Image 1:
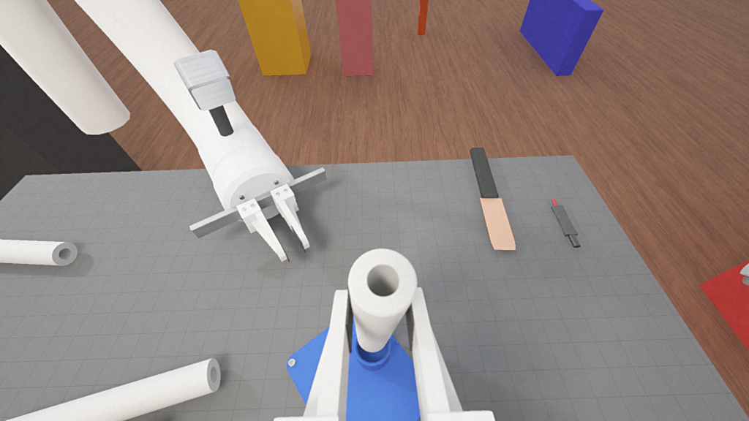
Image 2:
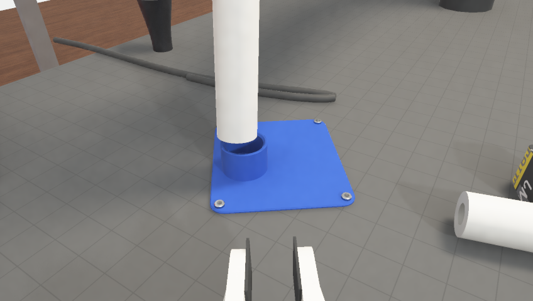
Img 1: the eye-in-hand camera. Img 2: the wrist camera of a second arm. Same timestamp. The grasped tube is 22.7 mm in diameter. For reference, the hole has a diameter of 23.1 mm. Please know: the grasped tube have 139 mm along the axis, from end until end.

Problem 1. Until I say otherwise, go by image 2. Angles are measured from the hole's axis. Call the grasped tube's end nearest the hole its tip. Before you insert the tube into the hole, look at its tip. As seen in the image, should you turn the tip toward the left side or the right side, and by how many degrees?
The right side, 3 degrees

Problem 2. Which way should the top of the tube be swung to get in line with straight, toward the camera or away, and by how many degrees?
Toward the camera, 9°

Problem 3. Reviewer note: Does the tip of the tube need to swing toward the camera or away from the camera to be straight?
The tip needs to swing 9° away from the camera.

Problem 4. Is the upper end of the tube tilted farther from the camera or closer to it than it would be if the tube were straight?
farther

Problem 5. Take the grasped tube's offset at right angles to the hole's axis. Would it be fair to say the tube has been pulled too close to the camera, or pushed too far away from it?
pulled

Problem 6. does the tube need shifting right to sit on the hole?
yes

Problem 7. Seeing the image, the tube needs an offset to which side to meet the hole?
The right
